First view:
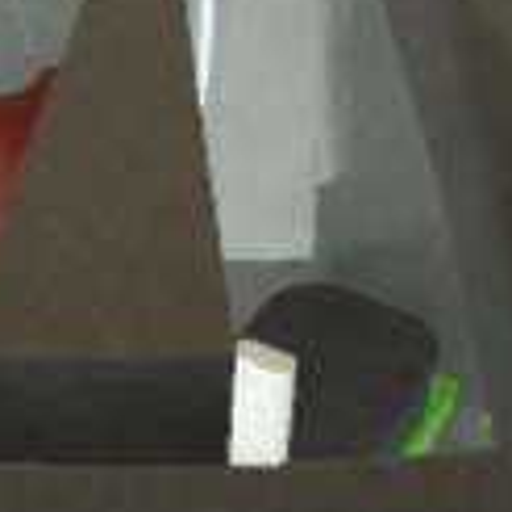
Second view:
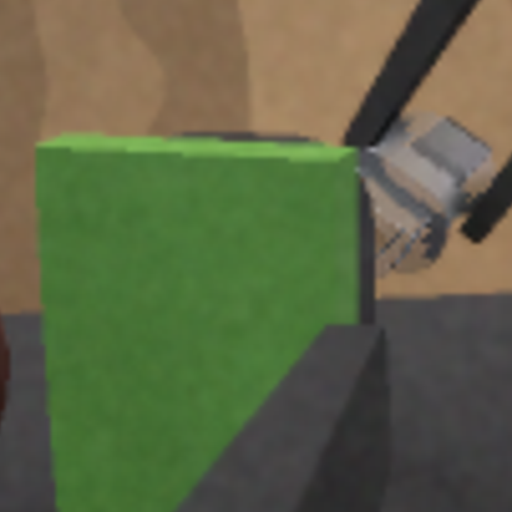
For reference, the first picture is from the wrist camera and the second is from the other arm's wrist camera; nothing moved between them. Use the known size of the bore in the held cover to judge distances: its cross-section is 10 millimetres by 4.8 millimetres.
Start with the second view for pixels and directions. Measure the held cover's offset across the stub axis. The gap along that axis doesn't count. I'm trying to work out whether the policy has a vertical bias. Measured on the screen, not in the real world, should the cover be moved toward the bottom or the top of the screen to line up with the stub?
Bottom
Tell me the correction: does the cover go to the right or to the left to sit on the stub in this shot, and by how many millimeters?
To the right, 2.1 millimeters
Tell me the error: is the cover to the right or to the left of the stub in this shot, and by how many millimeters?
To the left, 2.1 millimeters
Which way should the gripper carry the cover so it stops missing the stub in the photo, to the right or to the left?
It should carry it to the right.
